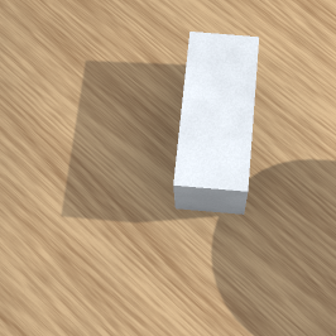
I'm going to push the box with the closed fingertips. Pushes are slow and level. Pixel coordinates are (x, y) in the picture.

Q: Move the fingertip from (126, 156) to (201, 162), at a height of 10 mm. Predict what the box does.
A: It slides, and turns counterclockwise by about 20° (seen from above).
